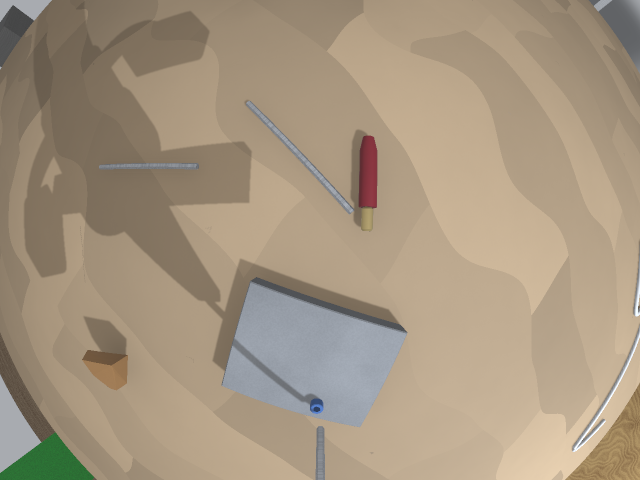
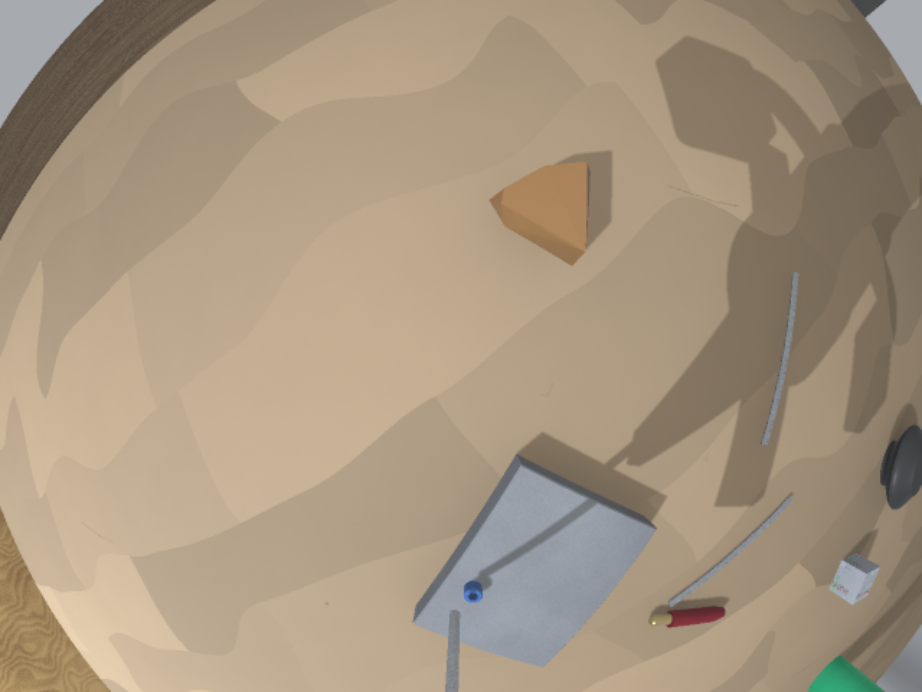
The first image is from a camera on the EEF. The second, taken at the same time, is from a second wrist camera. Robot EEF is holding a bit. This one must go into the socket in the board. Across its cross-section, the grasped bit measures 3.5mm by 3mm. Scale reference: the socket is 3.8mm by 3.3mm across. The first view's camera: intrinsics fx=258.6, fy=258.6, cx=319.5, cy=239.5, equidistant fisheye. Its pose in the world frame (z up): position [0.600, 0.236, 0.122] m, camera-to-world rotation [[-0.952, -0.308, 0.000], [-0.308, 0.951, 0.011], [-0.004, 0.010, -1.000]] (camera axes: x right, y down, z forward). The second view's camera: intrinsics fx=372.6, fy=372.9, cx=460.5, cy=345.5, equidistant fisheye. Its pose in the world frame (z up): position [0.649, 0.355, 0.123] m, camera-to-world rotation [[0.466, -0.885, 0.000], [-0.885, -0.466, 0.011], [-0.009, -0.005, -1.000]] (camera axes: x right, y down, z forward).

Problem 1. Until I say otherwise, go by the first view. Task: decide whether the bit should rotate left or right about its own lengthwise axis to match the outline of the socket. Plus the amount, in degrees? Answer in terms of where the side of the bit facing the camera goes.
Unclear from this view: somewhere between 6° left and 27° right. I'd look again from closer, or from another side.
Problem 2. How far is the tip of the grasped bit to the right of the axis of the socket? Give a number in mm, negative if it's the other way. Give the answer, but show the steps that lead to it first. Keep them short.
Leading end at x=320, y=428, socket at x=316, y=409
Gap along the axis ≈ 8.0 mm
Pushed straight in, it lands at x=320, y=417
Its miss has a component of 4.0 px right
Scale that way ≈ 2.09 px/mm
Offset = 4.0 / 2.09 = 1.9 mm
Answer: 1.9
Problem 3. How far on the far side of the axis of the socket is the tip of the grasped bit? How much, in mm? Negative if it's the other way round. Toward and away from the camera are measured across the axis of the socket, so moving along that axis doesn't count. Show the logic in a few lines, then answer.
The first view: leading end at x=320, y=428, socket at x=316, y=409
The second view: leading end at x=454, y=612, socket at x=473, y=596
Let g be the gap along the axis, d the offset away from the first view's camera, and s the offset to the right in the first view
s ≈ 1.9 mm
In the first view it looks 9.4 mm out along the axis: 0.62 g + 0.79 d - 0.01 s = 9.4
In the second view it looks -6.0 mm across the axis (right is positive): -0.98 d - 0.22 s = -6.0
Solving: g = 7.9 mm, d = 5.7 mm
Answer: 5.7
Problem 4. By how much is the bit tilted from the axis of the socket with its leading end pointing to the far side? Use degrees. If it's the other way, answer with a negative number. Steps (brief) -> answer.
Leading end at x=320, y=428
20 mm back along its center line: x=320, y=458
If it were straight, that would be at x=320, y=458
The difference has a component of 0.0 px to the far side
At about 1.47 px/mm, that's 0.0 / 1.47 = 0.0 mm
Its back end leans asin(0.0 / 20) = 0° that way
Answer: 0
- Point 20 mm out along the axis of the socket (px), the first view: x=315, y=436
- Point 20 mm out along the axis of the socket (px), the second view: x=474, y=635
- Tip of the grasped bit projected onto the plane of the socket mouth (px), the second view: x=455, y=598
